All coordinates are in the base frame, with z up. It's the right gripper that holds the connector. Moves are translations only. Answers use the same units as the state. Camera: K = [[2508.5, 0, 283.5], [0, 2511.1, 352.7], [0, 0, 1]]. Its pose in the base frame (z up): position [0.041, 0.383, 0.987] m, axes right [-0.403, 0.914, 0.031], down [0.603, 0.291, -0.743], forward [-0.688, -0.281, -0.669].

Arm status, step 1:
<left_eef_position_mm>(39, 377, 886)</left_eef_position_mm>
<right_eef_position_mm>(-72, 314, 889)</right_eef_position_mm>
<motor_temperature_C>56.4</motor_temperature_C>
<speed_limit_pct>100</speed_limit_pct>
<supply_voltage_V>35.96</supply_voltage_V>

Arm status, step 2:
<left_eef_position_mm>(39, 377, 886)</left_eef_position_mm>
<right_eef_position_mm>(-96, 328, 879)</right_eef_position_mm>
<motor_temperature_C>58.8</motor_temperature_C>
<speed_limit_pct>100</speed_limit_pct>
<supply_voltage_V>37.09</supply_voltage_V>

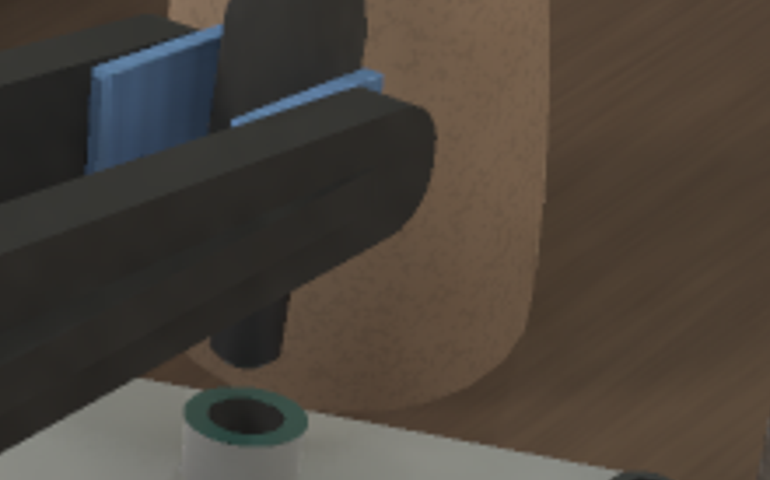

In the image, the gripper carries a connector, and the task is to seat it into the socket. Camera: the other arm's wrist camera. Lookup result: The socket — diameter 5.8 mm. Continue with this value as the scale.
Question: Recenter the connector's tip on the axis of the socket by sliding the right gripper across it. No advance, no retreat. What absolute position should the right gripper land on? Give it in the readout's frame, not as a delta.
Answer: (-92, 330, 880)
